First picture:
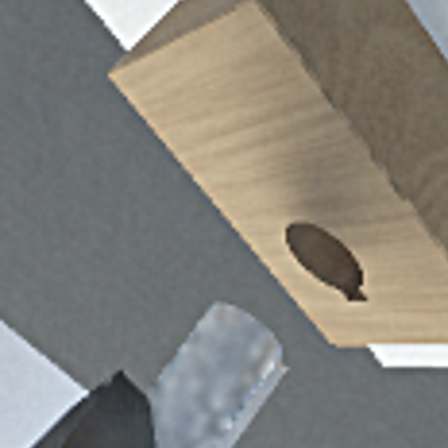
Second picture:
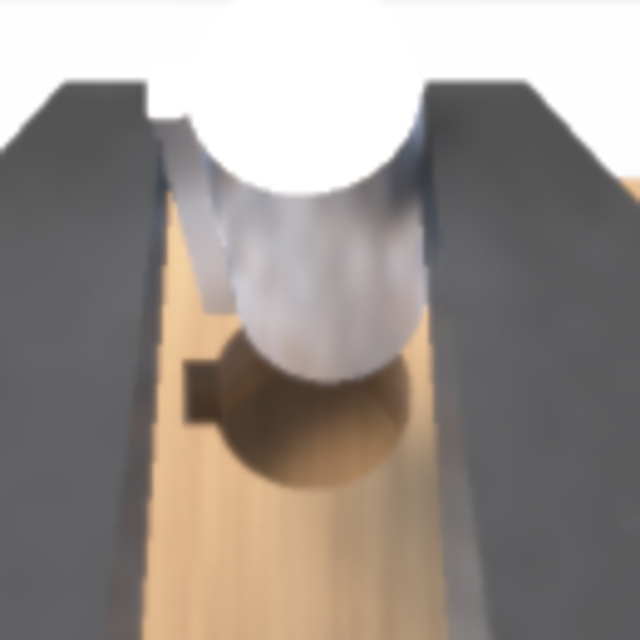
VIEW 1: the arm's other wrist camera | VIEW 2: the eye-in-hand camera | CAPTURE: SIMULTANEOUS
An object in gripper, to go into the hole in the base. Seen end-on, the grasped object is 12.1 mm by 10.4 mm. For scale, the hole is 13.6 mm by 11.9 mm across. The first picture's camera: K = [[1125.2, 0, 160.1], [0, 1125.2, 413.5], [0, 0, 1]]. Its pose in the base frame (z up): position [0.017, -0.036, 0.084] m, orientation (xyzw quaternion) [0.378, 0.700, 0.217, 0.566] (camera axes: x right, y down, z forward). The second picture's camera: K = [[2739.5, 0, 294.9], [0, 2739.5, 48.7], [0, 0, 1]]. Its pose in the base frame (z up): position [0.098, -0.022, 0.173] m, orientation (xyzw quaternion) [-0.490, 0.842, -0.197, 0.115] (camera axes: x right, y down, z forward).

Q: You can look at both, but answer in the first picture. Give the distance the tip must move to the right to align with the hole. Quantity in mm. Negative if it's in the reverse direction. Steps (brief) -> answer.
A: Tip at (245, 332), hole at (323, 257)
Gap along the axis ≈ 14.0 mm
Pushed straight in, it lands at (313, 251)
Its miss has a component of 11.0 px to the left
Scale that way ≈ 8.04 px/mm
Offset = 11.0 / 8.04 = 1.4 mm
Answer: 1.4

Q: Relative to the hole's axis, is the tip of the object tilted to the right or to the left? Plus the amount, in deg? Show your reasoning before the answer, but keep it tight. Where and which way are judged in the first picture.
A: Tip at (245, 332)
10 mm back along its center line: (199, 395)
If it were straight, that would be at (194, 391)
The difference has a component of 5.7 px to the right
At about 8.41 px/mm, that's 5.7 / 8.41 = 0.7 mm
Its back end leans asin(0.7 / 10) = 4° that way, so its tip points to the left
Answer: Left, 4°
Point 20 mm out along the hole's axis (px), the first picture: (224, 373)
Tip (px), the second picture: (331, 288)
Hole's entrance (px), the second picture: (311, 393)
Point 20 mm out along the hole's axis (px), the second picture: (313, 266)
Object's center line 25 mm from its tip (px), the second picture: (306, 111)
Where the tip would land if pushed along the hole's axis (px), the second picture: (328, 375)
